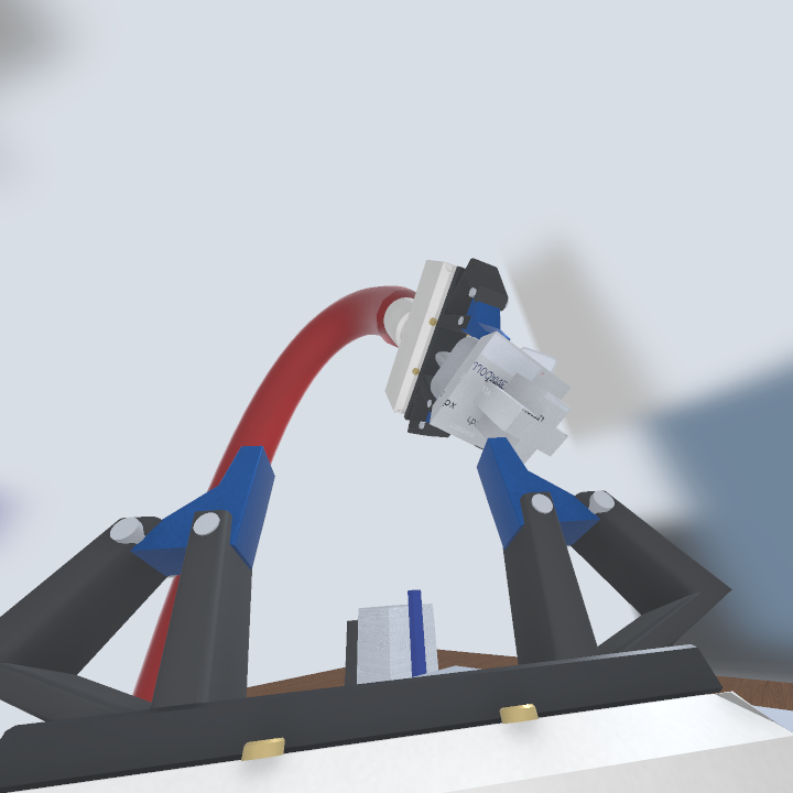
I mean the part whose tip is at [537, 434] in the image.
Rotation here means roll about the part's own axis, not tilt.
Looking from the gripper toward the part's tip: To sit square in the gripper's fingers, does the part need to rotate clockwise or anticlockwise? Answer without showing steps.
Clockwise
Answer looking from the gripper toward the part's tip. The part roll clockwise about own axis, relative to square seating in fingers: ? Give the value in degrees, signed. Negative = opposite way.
-16
